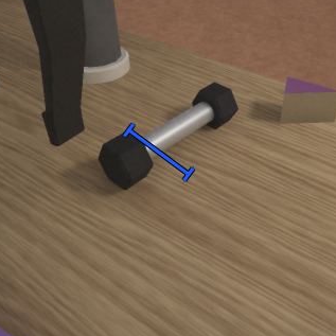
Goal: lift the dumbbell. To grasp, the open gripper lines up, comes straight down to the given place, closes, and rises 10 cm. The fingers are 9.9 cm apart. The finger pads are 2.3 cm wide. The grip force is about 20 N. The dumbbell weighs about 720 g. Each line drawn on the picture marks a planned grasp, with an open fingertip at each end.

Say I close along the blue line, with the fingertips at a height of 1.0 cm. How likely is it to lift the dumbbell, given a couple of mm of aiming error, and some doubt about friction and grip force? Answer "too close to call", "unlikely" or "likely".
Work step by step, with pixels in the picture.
Open fingertips: (128, 130) and (188, 174)
Way in: clear.
The fingers overlap it by 2.4 cm from their tips.
Width at the pads: 2.5 cm
Once gripped, the pads press on it head-on.
Weight: about 720 g
Center of mass: (174, 130), 2.6 cm horizontally from the middle of where it's gripped
The pads can hold that.
Answer: likely
